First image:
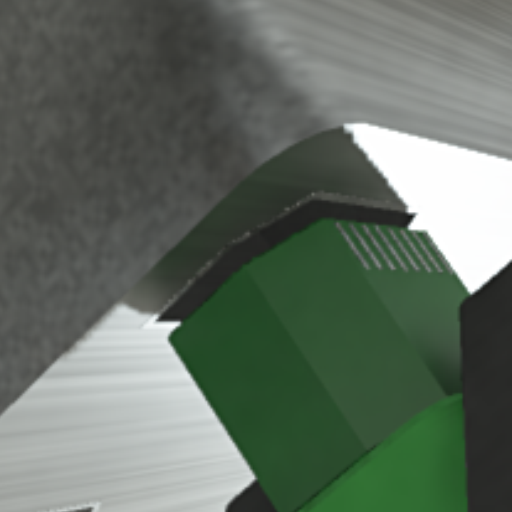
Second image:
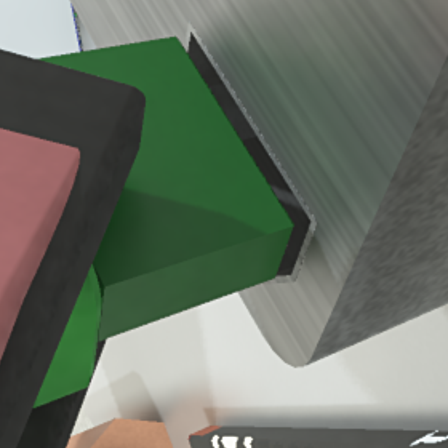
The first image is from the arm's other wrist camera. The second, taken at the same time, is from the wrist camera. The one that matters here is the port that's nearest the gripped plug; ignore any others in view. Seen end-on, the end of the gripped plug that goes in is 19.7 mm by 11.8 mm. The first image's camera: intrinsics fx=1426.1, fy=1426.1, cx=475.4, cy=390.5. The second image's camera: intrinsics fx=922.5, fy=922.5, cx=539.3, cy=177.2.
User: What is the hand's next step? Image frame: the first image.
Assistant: It's lined up and straight, so push it straight in.
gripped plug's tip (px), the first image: (314, 278)
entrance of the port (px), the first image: (304, 265)
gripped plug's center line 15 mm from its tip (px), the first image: (441, 466)
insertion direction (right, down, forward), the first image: [-0.56, -0.80, 0.21]
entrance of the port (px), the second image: (236, 170)
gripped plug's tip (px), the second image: (222, 173)
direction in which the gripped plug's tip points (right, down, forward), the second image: [0.72, -0.26, 0.64]
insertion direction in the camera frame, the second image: [0.73, -0.26, 0.64]
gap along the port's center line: 1.1 mm
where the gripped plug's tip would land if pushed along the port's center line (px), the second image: (236, 169)
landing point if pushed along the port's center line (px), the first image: (305, 265)
